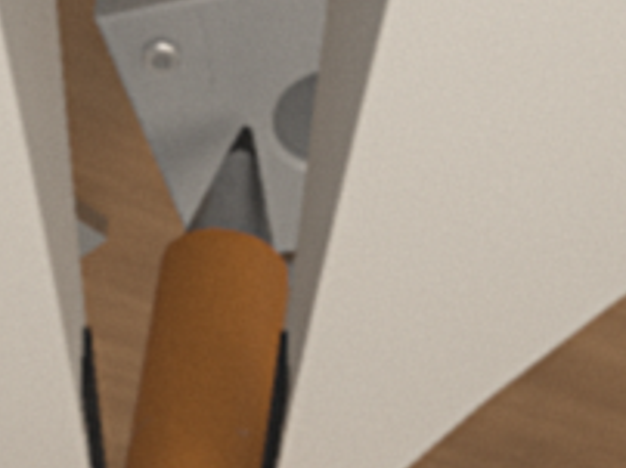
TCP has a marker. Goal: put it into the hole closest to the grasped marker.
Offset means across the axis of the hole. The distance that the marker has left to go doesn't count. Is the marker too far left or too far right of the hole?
left

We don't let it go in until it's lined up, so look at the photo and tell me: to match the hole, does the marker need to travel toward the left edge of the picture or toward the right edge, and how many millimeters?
Toward the right edge, 10 mm

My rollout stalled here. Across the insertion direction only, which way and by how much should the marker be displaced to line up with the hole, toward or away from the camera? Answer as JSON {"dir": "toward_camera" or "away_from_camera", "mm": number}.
{"dir": "away_from_camera", "mm": 2}

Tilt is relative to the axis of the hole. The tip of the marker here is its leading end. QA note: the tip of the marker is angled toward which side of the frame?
Right

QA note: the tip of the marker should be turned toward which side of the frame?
Left

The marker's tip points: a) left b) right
b
